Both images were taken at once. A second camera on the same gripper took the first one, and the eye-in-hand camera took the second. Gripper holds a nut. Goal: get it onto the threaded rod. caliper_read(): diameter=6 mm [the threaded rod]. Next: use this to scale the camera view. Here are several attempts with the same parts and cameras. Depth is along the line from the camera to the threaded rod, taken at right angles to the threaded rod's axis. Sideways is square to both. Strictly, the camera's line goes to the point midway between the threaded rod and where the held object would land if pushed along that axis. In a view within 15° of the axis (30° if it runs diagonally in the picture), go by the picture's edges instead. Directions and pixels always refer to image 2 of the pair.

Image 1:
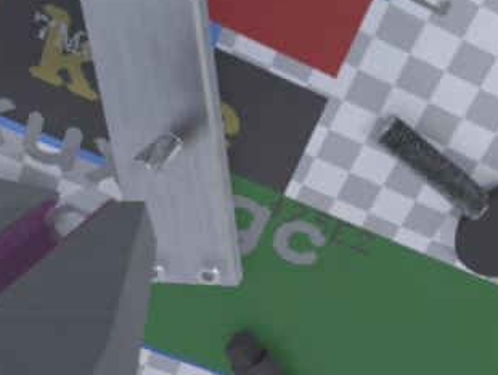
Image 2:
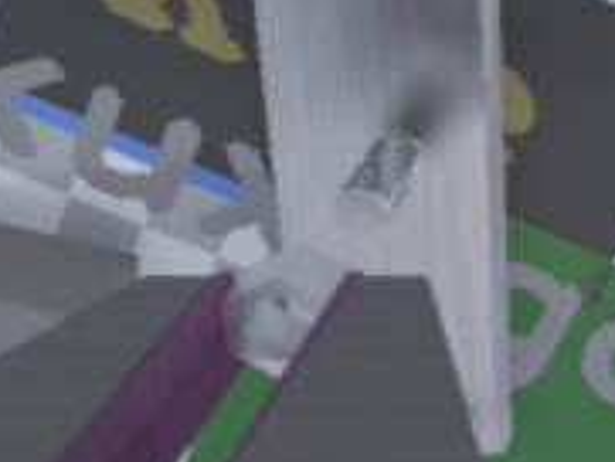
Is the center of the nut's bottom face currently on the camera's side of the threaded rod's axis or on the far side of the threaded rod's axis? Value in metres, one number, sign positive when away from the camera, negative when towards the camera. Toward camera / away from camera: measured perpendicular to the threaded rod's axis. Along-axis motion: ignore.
0.0000
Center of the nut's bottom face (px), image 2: (308, 291)
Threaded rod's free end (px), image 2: (359, 213)

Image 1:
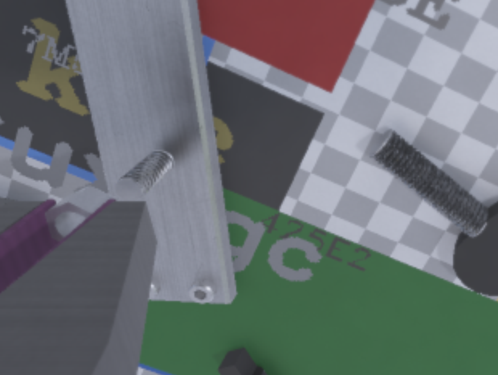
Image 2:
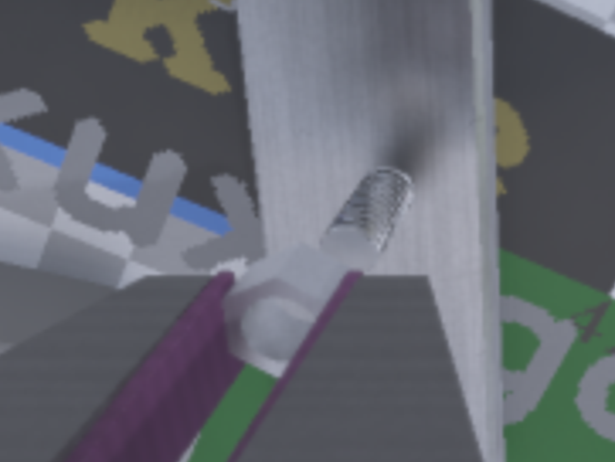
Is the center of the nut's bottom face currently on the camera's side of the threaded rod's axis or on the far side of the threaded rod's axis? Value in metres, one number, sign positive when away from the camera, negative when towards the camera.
-0.0015
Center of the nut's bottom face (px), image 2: (308, 291)
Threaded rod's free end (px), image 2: (347, 252)
